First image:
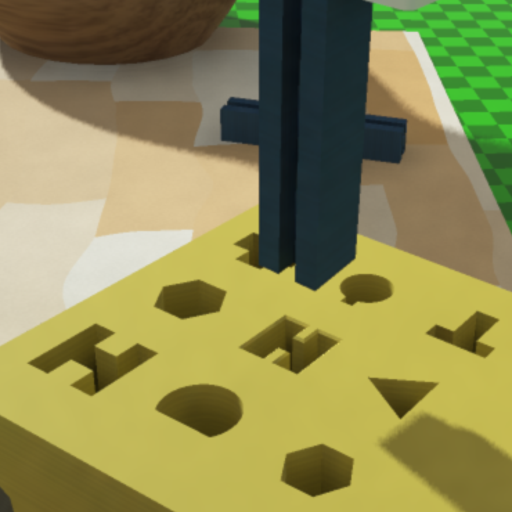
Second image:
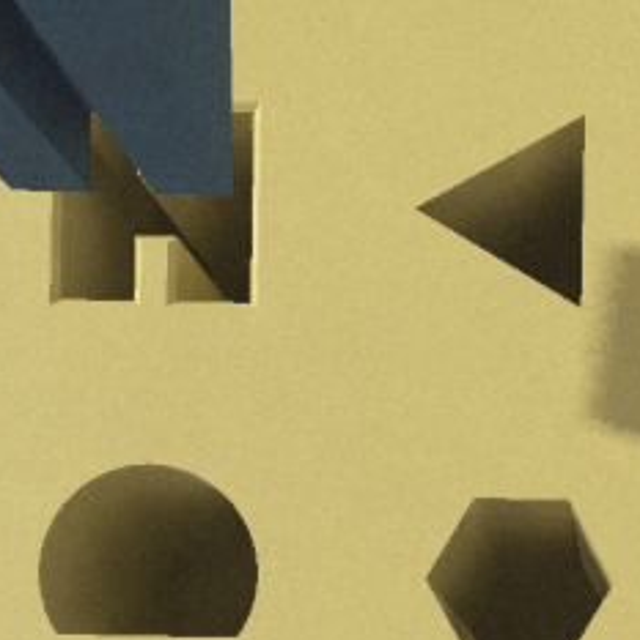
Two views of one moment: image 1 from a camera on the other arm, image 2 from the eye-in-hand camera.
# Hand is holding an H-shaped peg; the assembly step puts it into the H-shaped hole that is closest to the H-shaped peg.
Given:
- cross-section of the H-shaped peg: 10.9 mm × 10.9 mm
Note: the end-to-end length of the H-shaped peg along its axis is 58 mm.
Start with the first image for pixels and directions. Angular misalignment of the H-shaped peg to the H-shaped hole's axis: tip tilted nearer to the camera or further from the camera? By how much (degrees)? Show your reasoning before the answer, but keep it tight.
If it were straight, the H-shaped peg would be seen about 59° from end-on
It's seen about 53° from end-on
Its top leans 59 - 53 = 6° nearer to the camera, so its tip points further from the camera
=> 6° further
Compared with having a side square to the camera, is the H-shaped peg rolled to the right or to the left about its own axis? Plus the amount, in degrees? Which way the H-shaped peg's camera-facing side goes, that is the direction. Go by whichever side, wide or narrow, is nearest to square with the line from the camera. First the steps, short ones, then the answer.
Across its tip, its midline runs from (280, 250) to (335, 276)
Square to the camera, that would run from (272, 261) to (342, 264)
So it's rolled about 35° to the left
=> 35° left
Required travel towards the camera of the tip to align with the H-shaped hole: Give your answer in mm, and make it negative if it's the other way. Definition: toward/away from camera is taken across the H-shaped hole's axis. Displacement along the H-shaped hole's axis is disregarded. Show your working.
The first image: tip at (307, 263), H-shaped hole at (291, 343)
The second image: tip at (122, 83), H-shaped hole at (155, 203)
Let g be the gap along the axis, d the offset away from the first image's camera, and s the offset to the right in the first image
s ≈ 2.5 mm
In the first image it looks 12.7 mm out along the axis: 0.82 g + 0.58 d = 12.7
In the second image it looks 5.2 mm out along the axis: 0.42 g + 0.91 d - 0.02 s = 5.2
Solving: g = 16.9 mm, d = -2.0 mm
=> -2.0
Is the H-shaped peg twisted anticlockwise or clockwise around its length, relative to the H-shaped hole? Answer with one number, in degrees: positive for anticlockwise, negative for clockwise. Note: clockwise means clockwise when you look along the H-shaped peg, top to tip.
1
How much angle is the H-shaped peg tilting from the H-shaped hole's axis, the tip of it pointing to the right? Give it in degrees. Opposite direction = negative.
-1
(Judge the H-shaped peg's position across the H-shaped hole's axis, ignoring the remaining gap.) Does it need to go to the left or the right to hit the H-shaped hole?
left
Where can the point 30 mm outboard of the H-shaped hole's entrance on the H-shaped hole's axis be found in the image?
(292, 183)
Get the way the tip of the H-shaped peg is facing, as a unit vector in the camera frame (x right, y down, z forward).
[-0.11, 0.80, 0.58]
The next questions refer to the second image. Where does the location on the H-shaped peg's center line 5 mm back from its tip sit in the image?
(97, 45)
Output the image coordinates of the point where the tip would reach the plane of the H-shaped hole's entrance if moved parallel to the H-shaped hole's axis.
(207, 206)
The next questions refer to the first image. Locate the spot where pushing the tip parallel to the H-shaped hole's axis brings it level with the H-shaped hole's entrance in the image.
(306, 350)
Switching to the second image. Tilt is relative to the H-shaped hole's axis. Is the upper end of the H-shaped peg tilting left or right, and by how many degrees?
Right, 4 degrees
